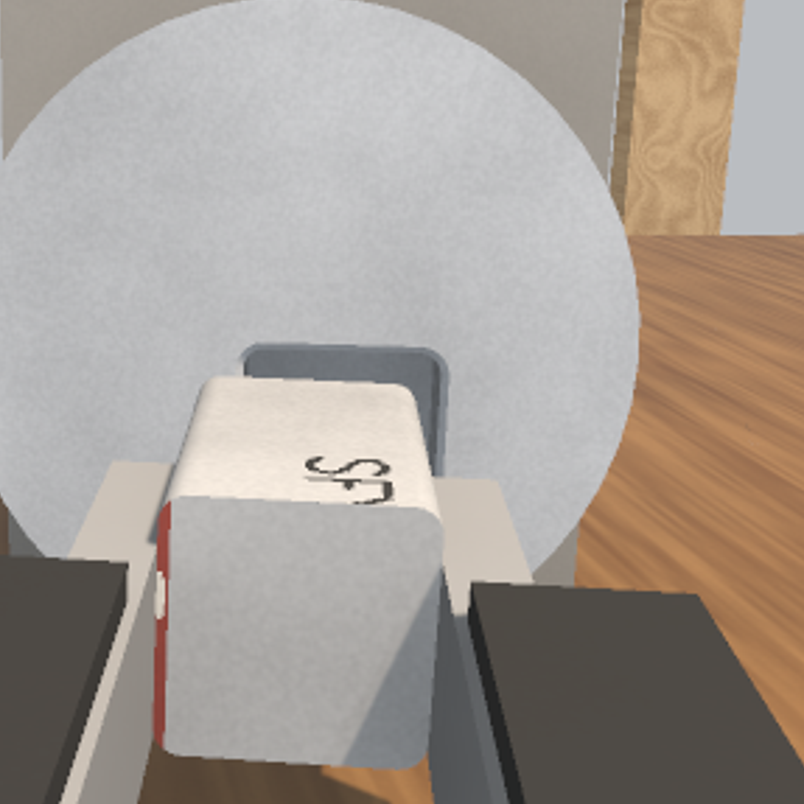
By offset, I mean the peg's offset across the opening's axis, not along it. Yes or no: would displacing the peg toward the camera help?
No
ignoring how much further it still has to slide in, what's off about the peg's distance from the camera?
it's too close
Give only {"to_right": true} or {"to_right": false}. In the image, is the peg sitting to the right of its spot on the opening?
{"to_right": false}
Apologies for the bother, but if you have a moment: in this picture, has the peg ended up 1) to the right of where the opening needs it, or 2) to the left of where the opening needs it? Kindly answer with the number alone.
2
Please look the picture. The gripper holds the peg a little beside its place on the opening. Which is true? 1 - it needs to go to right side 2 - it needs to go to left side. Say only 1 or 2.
1
